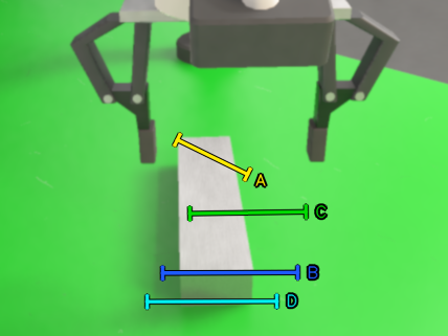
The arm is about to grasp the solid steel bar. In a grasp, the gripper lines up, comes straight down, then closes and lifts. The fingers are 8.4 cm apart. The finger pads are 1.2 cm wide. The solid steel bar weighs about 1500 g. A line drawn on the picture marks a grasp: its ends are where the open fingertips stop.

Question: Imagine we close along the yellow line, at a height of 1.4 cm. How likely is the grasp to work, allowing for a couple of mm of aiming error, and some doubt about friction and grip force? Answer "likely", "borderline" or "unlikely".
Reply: unlikely
